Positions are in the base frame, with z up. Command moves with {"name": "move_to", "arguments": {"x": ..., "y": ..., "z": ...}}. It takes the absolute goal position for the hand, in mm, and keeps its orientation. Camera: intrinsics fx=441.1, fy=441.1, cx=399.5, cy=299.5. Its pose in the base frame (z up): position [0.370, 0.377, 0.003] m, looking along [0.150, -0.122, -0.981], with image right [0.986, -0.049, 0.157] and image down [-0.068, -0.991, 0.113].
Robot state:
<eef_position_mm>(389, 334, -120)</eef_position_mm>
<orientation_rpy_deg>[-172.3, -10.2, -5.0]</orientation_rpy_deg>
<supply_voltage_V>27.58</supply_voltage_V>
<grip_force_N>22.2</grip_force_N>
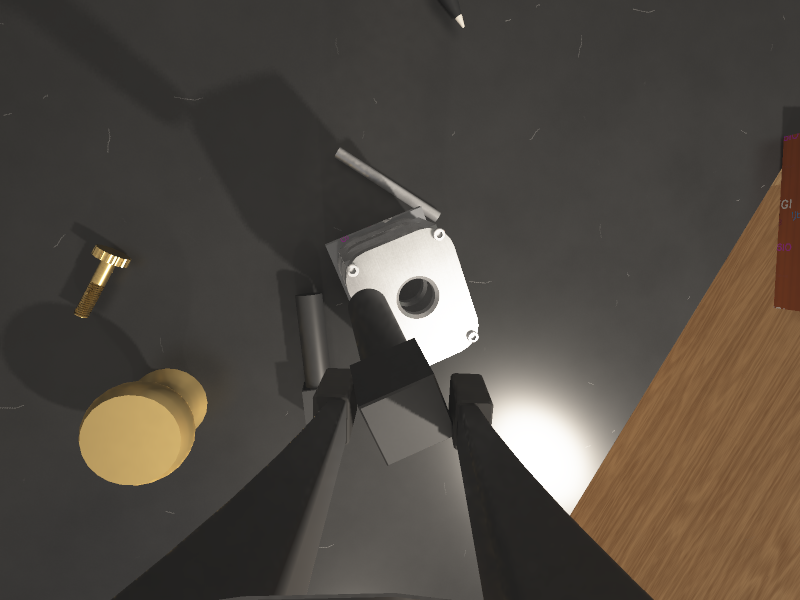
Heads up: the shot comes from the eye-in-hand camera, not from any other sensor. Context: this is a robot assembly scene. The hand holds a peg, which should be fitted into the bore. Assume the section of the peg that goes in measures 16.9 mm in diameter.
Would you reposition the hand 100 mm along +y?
{"name": "move_to", "arguments": {"x": 389, "y": 434, "z": -120}}
